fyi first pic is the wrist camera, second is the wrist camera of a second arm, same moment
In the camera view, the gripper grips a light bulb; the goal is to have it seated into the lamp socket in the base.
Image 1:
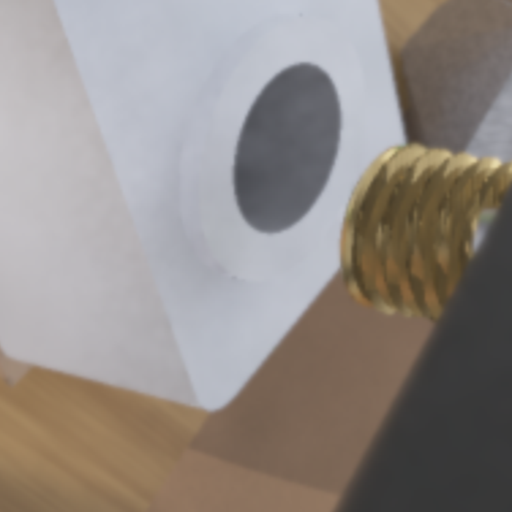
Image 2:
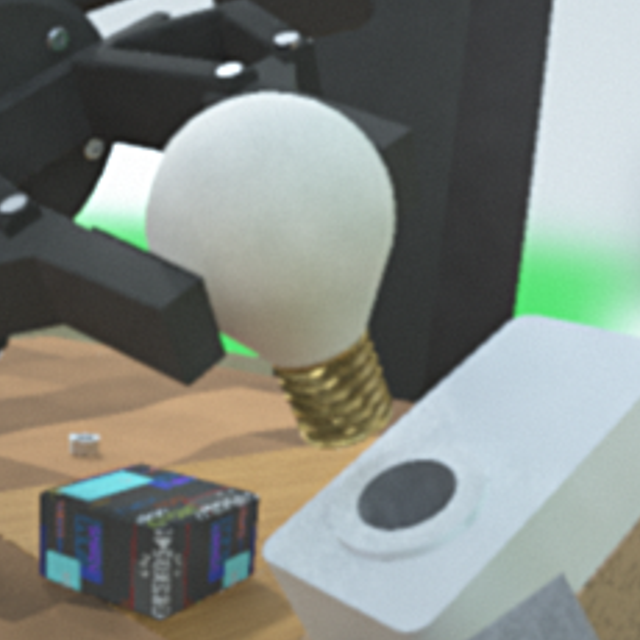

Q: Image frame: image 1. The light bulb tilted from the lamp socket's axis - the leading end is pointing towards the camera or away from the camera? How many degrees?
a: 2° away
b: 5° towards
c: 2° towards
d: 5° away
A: a
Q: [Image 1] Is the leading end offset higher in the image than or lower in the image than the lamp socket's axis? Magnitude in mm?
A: 5.7 mm lower
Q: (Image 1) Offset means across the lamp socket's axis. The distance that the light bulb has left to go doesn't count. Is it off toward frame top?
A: No
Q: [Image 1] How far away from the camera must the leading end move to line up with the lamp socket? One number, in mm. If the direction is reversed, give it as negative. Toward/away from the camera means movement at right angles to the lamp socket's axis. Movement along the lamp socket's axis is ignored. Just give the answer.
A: 3.9
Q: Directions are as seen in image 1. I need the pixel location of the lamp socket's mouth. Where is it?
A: (290, 147)
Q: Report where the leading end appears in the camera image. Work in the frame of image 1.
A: (385, 224)
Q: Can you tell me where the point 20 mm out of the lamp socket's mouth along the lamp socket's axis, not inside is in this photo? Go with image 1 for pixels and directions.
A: (459, 181)
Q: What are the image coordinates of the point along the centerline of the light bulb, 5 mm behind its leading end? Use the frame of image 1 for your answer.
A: (429, 232)
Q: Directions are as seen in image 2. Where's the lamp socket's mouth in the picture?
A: (406, 493)
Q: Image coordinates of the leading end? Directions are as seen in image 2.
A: (347, 421)
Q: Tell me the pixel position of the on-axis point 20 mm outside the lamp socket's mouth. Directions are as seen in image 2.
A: (370, 404)
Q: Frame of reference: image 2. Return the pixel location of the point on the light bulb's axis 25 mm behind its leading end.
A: (299, 295)
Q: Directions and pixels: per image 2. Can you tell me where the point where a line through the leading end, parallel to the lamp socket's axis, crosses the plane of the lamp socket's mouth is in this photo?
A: (376, 487)
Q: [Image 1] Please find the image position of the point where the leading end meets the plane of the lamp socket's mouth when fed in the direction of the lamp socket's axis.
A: (254, 196)
